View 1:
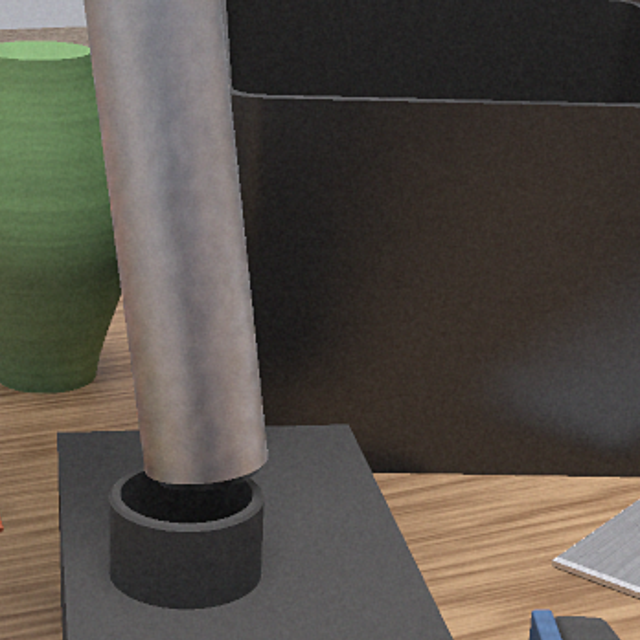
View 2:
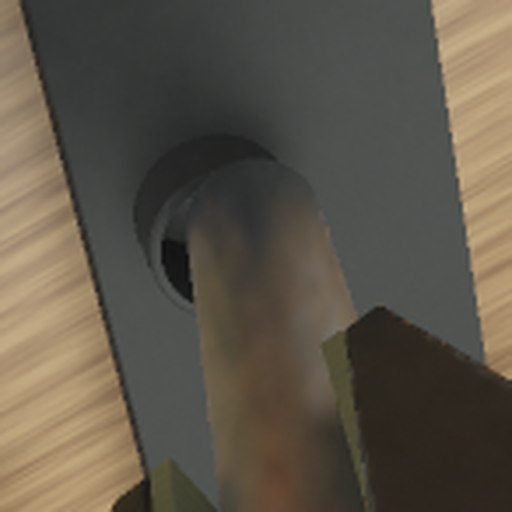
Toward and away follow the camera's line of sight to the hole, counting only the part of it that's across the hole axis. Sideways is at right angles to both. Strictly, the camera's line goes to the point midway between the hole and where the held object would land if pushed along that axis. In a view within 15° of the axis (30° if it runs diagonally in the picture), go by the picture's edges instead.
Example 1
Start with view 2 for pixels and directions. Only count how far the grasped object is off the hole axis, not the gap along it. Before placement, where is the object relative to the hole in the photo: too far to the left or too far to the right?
It's too far to the right.
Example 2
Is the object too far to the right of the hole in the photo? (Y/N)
Y
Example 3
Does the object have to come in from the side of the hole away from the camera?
No
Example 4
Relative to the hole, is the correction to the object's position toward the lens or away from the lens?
Away from the lens
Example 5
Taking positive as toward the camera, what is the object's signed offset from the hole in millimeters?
+2.2 mm
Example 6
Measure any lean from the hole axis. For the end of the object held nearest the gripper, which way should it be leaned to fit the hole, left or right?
right
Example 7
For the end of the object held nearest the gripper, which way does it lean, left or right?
left
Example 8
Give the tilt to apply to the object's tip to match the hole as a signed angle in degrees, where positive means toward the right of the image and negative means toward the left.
-4.8°
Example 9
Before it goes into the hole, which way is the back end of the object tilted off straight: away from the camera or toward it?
The back end is tilted 8.6° toward the camera.
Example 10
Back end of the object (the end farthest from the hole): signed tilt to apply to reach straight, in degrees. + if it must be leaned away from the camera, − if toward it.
8.6°
